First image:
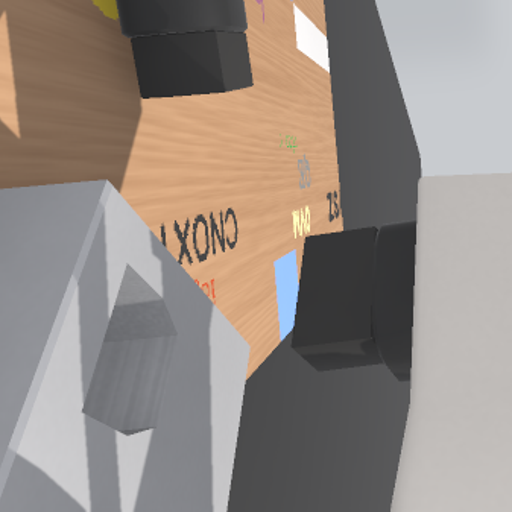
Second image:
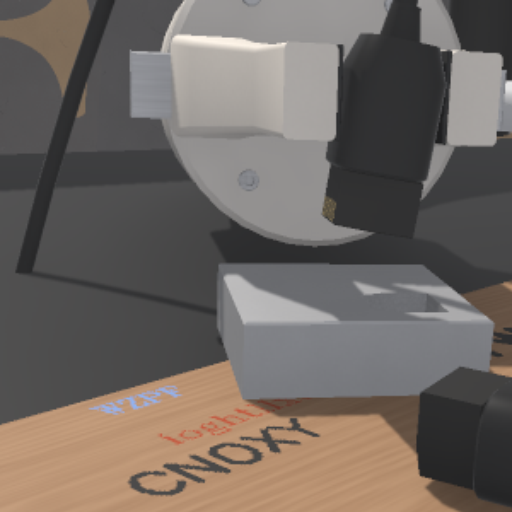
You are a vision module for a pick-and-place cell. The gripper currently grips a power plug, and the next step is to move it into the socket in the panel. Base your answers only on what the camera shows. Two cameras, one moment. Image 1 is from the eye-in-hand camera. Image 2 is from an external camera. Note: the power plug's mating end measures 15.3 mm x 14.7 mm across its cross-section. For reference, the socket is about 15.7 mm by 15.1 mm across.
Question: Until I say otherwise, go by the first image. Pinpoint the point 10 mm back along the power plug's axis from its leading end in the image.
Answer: (389, 302)
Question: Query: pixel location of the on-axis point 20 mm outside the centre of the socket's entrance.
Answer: (318, 339)
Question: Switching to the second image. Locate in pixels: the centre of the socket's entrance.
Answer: (402, 302)
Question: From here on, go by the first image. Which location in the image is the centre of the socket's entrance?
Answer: (140, 357)
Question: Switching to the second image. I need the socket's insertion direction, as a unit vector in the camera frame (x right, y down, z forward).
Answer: [-0.06, 0.94, 0.34]
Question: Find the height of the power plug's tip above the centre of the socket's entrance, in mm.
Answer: 16.9 mm
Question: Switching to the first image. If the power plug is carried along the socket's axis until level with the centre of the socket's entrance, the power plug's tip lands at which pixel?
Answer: (192, 324)
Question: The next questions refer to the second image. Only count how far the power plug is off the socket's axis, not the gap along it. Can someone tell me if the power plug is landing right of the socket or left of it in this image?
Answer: It's landing left of it.
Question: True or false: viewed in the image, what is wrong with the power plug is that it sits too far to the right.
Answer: False
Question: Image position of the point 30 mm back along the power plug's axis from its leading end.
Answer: (395, 60)
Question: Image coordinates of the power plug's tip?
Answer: (364, 226)
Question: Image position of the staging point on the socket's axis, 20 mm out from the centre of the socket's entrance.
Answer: (409, 203)
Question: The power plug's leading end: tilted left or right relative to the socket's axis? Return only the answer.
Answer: Left
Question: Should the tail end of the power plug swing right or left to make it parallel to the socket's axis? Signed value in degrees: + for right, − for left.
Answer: -7.1
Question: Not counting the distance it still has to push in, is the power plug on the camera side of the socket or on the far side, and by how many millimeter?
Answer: On the camera side, 10.9 mm.
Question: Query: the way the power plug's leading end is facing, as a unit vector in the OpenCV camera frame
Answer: [-0.18, 0.94, 0.28]
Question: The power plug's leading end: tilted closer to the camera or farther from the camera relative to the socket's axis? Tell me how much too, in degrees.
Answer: Closer, 3.7°
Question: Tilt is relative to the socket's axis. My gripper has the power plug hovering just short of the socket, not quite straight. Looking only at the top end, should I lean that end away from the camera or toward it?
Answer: Toward the camera.
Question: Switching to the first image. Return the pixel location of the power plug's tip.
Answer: (318, 311)
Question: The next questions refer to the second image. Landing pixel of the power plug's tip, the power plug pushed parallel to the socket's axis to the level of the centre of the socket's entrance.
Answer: (359, 313)
